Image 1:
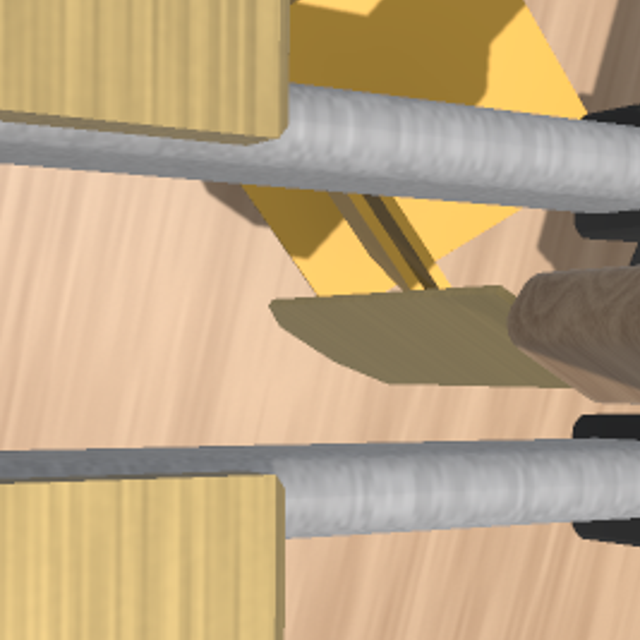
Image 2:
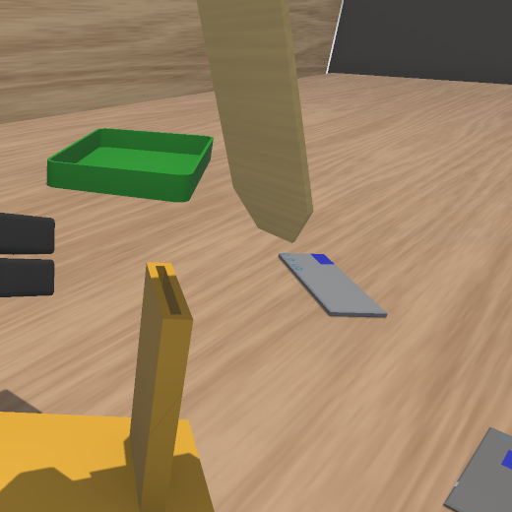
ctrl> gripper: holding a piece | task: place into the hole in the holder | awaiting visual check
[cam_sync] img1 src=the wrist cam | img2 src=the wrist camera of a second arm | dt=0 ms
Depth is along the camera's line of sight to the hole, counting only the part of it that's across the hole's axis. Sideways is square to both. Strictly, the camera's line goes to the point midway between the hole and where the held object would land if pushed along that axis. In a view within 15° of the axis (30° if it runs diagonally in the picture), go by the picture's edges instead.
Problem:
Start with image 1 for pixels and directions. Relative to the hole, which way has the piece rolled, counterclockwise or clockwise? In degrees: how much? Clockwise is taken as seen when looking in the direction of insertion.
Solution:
21° counterclockwise

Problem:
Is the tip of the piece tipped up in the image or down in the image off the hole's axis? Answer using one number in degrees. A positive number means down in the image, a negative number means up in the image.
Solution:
12

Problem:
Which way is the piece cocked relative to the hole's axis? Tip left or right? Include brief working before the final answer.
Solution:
Tip at (308, 343)
50 mm back along its center line: (473, 340)
If it were straight, that would be at (375, 444)
The difference has a component of 113.3 px right
At about 8.3 px/mm, that's 113.3 / 8.3 = 13.7 mm
Its tail end leans asin(13.7 / 50) = 16° that way, so its tip points left
Answer: Left

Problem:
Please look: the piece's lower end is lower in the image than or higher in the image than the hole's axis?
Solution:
Lower
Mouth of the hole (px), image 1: (405, 248)
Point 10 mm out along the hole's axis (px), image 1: (419, 261)
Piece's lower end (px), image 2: (275, 234)
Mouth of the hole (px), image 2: (167, 288)
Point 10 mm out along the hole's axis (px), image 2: (172, 243)
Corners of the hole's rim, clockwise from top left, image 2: (155, 265), (164, 266), (182, 314), (170, 314)
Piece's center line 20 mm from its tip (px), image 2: (260, 138)
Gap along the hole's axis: 11.7 mm
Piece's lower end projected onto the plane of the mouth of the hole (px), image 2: (264, 288)
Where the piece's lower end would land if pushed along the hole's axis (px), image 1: (295, 324)

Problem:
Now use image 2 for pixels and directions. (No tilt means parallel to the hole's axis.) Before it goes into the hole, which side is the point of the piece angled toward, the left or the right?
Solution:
It's angled toward the right.

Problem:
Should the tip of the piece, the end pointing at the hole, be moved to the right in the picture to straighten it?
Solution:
No
